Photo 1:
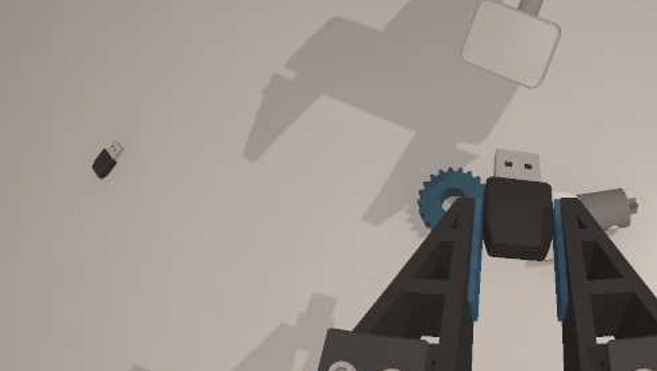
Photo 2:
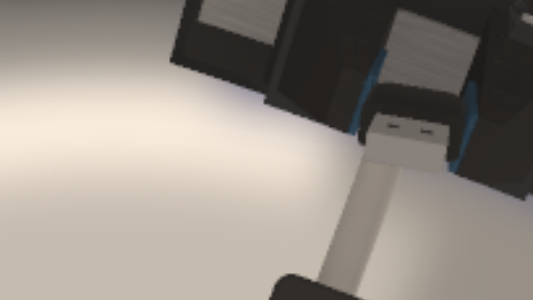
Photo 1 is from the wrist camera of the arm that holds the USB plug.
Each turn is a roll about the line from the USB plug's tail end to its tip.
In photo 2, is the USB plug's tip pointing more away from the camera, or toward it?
Toward

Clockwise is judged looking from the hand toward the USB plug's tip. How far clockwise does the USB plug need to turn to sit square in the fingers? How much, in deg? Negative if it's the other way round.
-11
